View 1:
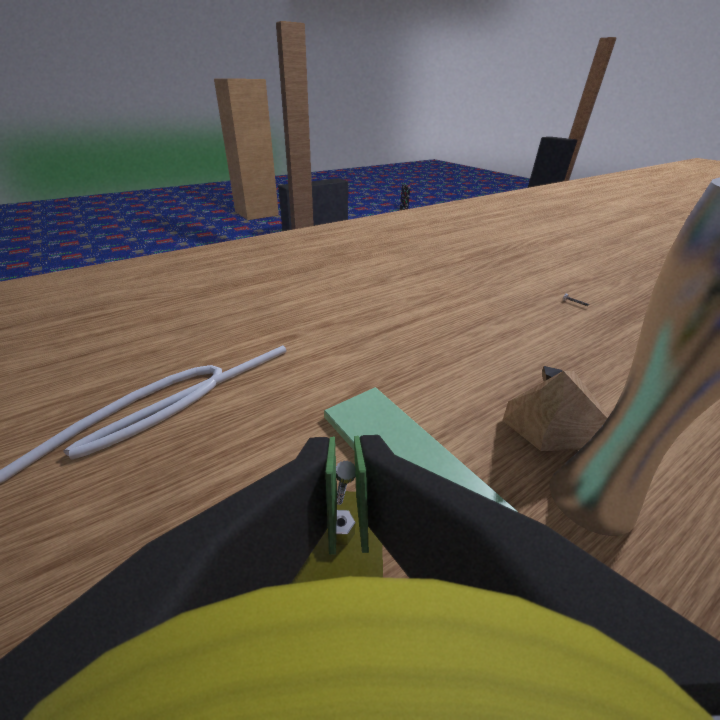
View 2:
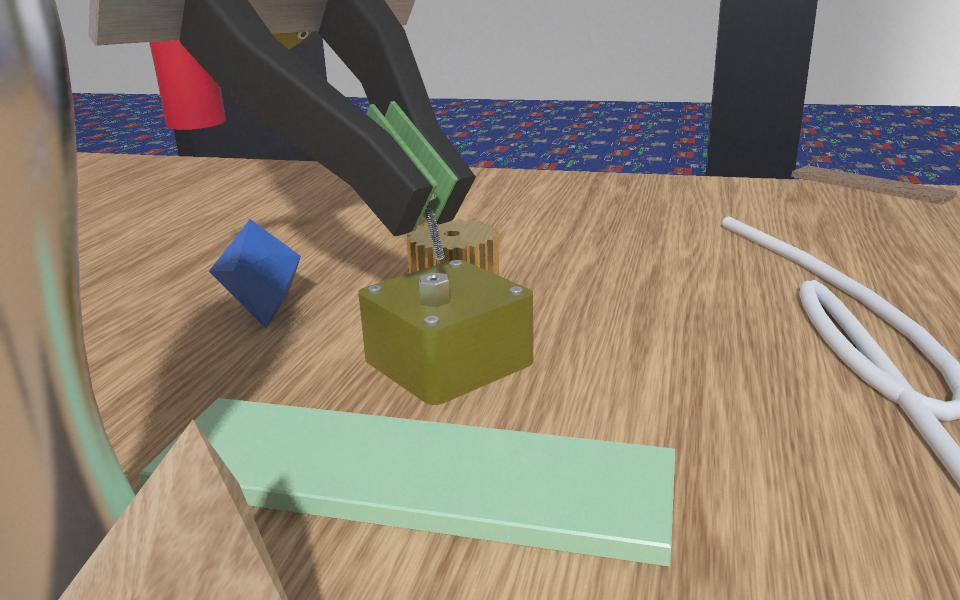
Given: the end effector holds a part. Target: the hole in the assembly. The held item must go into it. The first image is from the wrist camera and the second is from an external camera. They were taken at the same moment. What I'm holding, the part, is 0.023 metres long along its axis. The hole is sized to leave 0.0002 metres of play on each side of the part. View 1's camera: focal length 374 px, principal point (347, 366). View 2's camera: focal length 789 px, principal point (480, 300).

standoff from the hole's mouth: 8 mm
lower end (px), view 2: (440, 258)
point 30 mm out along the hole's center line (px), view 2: (428, 191)
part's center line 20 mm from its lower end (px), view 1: (345, 474)
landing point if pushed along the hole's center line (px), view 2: (441, 279)
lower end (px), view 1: (338, 501)
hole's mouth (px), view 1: (340, 520)
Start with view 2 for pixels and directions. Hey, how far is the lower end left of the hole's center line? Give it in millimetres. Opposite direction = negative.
-3
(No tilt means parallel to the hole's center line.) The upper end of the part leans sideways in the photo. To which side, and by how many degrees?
Left, 10°
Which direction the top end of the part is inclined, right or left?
It is inclined to the left.
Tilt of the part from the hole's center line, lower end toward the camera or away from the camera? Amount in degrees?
toward, 2°
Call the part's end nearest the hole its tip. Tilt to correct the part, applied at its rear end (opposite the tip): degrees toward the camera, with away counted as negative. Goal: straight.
2°
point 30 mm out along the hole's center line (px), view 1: (340, 471)
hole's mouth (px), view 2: (433, 277)
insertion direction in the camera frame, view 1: [-0.01, 0.80, 0.60]
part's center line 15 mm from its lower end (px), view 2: (430, 215)
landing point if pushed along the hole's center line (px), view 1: (339, 512)
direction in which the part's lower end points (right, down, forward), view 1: [-0.12, 0.70, 0.70]
